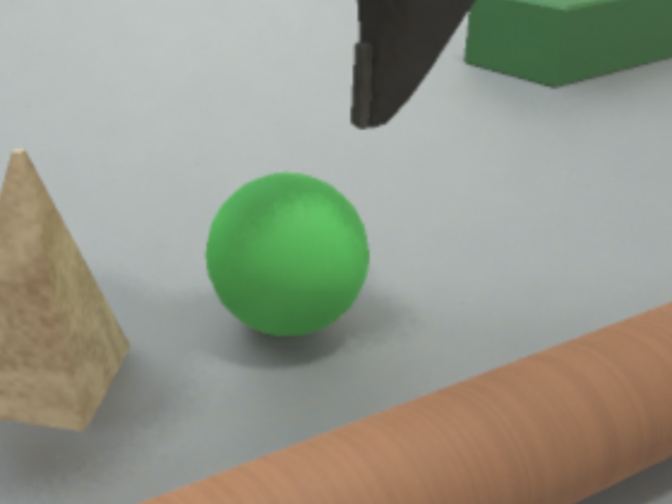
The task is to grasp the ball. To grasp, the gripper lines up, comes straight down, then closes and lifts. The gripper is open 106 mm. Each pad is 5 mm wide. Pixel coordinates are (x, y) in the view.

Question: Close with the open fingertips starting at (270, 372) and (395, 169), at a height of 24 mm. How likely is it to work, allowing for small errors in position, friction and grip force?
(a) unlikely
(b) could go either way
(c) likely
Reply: b
